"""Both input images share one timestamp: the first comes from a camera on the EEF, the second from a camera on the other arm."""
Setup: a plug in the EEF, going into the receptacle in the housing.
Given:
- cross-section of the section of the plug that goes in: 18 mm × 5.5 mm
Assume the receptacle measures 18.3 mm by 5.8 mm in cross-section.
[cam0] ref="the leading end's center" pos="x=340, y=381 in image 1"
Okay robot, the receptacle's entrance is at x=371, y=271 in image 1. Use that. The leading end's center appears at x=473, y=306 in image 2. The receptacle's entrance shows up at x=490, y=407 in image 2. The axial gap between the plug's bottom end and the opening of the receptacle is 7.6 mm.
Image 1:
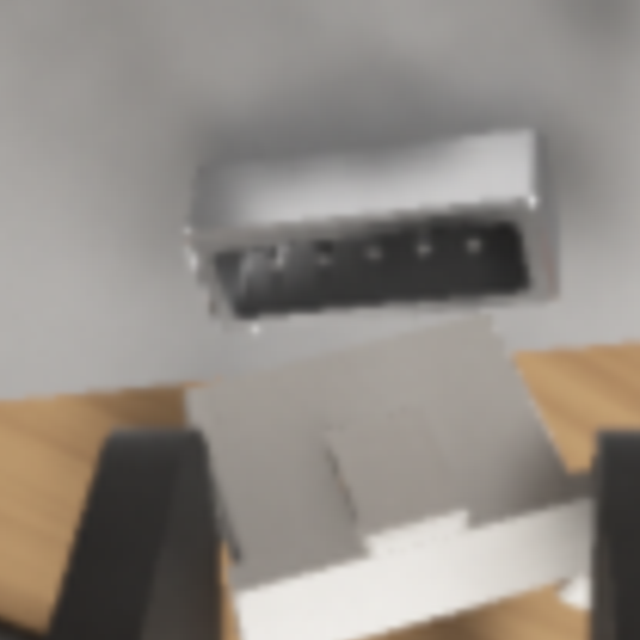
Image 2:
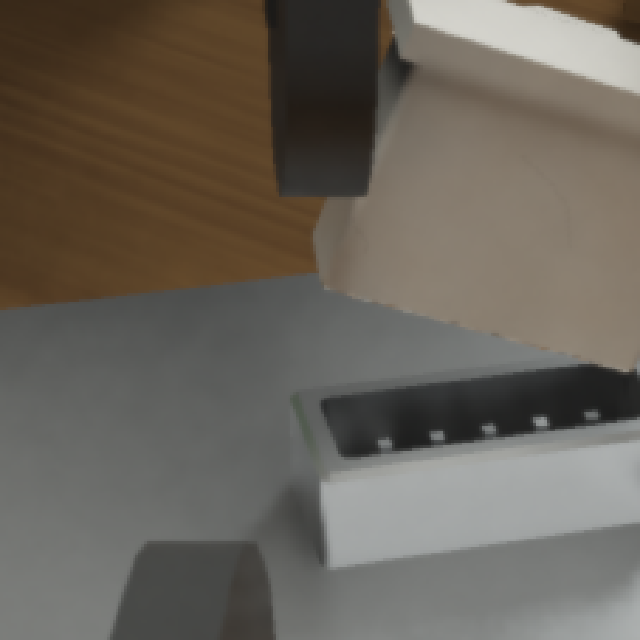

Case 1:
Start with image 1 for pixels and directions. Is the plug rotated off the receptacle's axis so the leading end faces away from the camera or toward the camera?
away

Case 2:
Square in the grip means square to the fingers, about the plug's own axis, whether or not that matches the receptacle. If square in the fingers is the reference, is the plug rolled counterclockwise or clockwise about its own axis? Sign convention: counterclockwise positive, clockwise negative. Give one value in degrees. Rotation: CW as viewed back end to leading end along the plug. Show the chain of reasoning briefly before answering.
Across its leading end, its midline runs from x=187, y=421 to x=491, y=342
Square in the fingers, that would run from x=186, y=418 to x=491, y=345
So it's rolled about 2° counterclockwise
Answer: 2

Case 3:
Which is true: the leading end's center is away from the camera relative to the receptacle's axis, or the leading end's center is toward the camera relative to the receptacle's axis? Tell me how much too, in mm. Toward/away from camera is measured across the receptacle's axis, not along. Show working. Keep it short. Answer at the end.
Image 1: leading end at x=340, y=381, receptacle at x=371, y=271
Image 2: leading end at x=473, y=306, receptacle at x=490, y=407
Let g be the gap along the axis, d the offset away from image 1's camera, and s the offset to the right in image 1
s ≈ -1.1 mm
In image 1 it looks 6.3 mm out along the axis: 0.7 g + 0.72 d = 6.3
In image 2 it looks 5.3 mm out along the axis: 0.81 g - 0.59 d + 0.01 s = 5.3
Solving: g = 7.6 mm, d = 1.4 mm
Answer: away, 1.4 mm

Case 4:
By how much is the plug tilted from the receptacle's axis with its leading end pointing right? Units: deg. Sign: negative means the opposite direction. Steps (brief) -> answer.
Leading end at x=340, y=381
10 mm back along its center line: x=392, y=505
If it were straight, that would be at x=326, y=518
The difference has a component of 64.4 px right
At about 18.72 px/mm, that's 64.4 / 18.72 = 3.4 mm
Its back end leans asin(3.4 / 10) = 20° that way, so its leading end points left
Answer: -20

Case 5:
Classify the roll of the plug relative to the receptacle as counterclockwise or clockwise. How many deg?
clockwise, 8 degrees
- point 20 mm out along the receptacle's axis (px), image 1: x=345, y=538
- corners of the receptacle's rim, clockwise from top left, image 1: x=209, y=252, x=518, y=220, x=533, y=292, x=233, y=321
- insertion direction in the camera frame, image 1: [0.03, -0.76, 0.64]
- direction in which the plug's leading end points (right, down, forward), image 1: [-0.32, -0.70, 0.64]
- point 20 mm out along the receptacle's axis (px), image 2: x=502, y=87
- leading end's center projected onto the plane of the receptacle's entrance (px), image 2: x=469, y=421
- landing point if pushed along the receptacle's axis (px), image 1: x=351, y=287

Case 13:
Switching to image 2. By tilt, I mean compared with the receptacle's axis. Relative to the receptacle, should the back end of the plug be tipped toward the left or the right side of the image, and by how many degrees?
Toward the left side, 20 degrees
